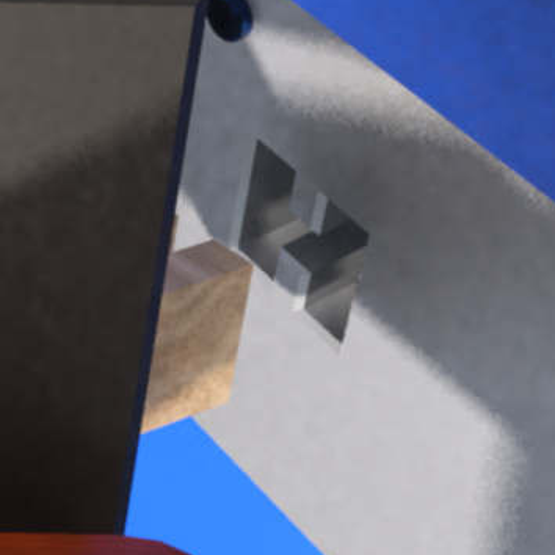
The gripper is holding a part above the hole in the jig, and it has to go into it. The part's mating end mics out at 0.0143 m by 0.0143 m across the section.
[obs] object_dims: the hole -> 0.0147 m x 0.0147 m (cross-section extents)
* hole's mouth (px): (294, 243)
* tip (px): (184, 296)
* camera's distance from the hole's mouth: 17.4 cm
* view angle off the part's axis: 51°
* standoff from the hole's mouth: 12.5 mm
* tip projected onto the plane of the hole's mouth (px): (293, 243)
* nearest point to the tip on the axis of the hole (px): (186, 297)

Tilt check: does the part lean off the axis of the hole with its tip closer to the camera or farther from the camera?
farther

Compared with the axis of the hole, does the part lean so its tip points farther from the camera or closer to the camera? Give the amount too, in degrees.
10° farther

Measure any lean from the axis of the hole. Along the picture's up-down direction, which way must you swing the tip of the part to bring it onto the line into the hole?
Upward

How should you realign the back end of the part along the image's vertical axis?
Tilt it down

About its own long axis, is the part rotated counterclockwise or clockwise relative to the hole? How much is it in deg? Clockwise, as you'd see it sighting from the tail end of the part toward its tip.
11° counterclockwise

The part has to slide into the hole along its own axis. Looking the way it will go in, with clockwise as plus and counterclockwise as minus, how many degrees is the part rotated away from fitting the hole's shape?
-11°
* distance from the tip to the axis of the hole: 0.2 mm
